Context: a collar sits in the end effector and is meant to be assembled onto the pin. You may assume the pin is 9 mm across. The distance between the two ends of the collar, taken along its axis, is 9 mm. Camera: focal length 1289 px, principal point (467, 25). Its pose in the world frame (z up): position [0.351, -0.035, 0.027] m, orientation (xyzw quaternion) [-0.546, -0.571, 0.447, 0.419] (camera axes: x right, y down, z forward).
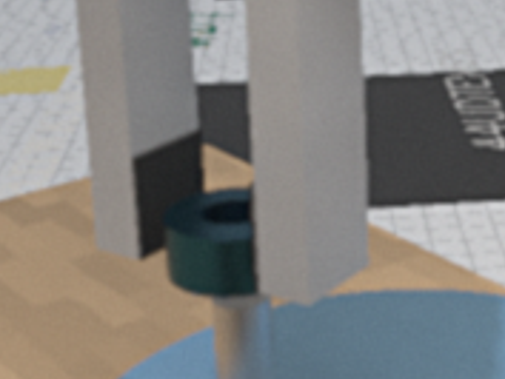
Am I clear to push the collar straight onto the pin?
Yes. It's lined up and straight, so push it straight on.
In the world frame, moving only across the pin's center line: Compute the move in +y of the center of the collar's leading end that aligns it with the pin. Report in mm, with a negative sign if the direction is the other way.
0
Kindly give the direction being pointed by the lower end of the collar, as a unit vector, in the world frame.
[0.01, 0.00, -1.00]
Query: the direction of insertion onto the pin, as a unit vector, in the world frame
[0.00, 0.00, -1.00]
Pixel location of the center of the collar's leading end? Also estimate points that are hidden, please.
(237, 268)
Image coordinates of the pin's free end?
(241, 295)
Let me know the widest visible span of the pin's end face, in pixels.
60
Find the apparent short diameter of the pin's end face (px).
26
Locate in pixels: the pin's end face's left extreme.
(211, 298)
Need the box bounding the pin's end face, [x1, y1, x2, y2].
[211, 282, 271, 309]
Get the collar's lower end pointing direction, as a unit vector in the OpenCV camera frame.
[0.01, 0.97, 0.24]
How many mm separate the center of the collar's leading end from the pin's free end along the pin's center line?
5 mm
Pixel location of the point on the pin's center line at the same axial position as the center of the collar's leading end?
(239, 266)
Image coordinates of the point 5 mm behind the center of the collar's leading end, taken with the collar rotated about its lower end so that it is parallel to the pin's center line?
(236, 237)
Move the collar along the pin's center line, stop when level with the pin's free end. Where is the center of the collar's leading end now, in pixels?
(239, 297)
